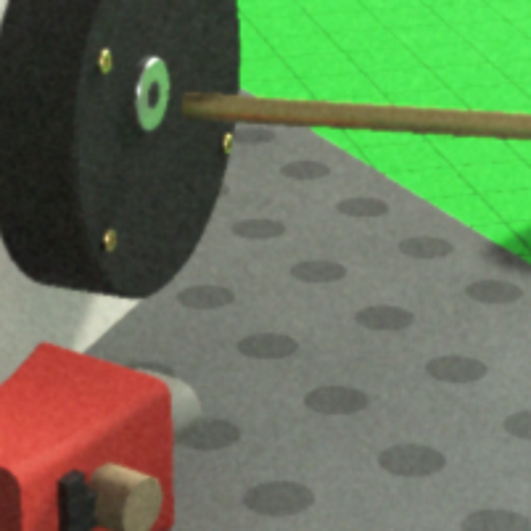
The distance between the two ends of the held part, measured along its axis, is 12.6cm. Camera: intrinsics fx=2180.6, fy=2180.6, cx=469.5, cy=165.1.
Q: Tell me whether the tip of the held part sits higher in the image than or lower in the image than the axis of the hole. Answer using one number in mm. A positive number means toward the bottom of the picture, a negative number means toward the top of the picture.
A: 1.7
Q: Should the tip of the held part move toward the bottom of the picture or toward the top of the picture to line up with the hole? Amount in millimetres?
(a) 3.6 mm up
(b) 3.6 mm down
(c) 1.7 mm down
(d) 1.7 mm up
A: d
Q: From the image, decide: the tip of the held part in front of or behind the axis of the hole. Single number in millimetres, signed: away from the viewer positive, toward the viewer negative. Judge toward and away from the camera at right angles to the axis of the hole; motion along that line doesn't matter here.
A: 9.4
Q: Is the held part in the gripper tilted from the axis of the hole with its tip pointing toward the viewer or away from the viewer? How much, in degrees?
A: toward, 3 deg
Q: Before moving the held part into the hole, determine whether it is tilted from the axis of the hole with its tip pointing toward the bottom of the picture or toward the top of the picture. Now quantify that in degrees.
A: down, 4 deg
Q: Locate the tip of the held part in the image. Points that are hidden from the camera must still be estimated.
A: (186, 106)
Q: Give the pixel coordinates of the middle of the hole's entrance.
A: (153, 94)
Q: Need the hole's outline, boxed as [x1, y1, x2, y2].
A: [147, 80, 160, 109]
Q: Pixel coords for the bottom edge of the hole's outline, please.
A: (151, 109)
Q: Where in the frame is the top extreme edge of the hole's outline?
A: (155, 80)
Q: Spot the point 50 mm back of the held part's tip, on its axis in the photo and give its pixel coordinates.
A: (368, 117)
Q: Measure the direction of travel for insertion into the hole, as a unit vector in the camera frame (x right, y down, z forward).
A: [-0.96, -0.13, 0.26]
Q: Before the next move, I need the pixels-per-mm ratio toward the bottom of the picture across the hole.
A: 3.8
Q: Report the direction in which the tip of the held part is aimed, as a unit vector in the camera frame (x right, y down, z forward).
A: [-0.98, -0.06, 0.21]
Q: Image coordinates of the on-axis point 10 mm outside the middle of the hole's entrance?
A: (189, 99)
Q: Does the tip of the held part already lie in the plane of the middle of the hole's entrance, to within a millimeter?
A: no
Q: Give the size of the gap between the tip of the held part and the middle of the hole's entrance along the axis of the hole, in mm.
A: 5.5 mm
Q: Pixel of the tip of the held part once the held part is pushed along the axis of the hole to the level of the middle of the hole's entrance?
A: (167, 103)
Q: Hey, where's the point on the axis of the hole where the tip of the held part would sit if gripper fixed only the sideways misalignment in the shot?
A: (173, 97)
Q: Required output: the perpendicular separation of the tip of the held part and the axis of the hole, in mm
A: 9.6 mm
